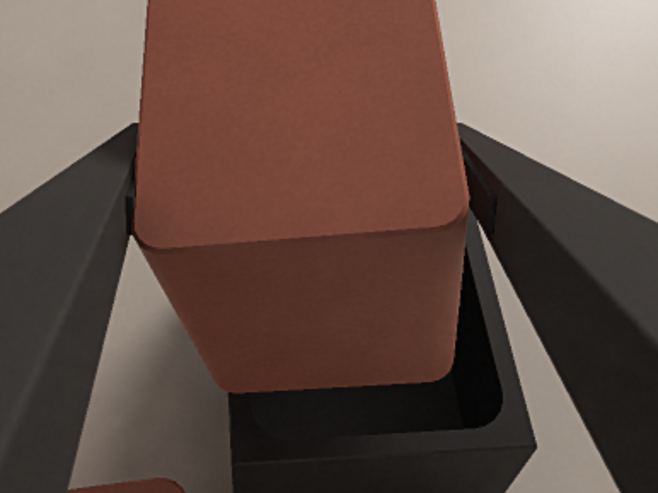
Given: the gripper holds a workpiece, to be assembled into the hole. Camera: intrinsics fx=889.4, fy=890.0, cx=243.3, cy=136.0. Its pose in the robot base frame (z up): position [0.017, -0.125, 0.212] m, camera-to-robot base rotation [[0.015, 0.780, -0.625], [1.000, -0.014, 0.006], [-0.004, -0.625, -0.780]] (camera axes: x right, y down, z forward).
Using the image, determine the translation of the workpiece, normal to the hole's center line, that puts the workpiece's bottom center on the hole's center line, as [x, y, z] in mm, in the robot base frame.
[1.4, 8.0, 0.0]

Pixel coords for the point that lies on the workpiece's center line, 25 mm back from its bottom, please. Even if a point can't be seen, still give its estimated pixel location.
(310, 179)

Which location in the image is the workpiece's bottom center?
(323, 248)

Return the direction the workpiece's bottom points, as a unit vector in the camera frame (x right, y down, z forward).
[0.16, 0.55, 0.82]

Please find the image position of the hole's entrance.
(359, 290)

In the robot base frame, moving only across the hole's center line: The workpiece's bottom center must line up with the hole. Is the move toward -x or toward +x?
+x

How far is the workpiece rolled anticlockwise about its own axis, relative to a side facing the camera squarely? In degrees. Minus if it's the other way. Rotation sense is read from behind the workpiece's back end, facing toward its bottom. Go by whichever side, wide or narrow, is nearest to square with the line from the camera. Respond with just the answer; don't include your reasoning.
-6

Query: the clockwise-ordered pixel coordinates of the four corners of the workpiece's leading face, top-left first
(217, 142), (417, 123), (453, 378), (214, 392)

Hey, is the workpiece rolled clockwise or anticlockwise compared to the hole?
Clockwise

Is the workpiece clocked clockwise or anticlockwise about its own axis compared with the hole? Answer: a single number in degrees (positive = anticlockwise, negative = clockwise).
-3

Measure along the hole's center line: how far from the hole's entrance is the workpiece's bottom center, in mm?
13.7 mm

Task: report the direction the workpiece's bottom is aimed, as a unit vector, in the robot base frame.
[-0.08, 0.16, -0.98]

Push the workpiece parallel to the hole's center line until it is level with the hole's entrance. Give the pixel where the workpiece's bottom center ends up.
(318, 284)

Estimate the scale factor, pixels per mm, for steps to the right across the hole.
5.1

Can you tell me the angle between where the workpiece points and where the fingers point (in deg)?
53

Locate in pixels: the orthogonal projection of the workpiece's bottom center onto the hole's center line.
(367, 254)

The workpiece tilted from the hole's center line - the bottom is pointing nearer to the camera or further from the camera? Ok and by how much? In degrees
6° further

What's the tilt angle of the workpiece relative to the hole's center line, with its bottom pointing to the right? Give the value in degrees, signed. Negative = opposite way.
8

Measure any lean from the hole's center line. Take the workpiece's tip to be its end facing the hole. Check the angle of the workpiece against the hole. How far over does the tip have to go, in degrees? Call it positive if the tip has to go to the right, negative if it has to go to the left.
-8°
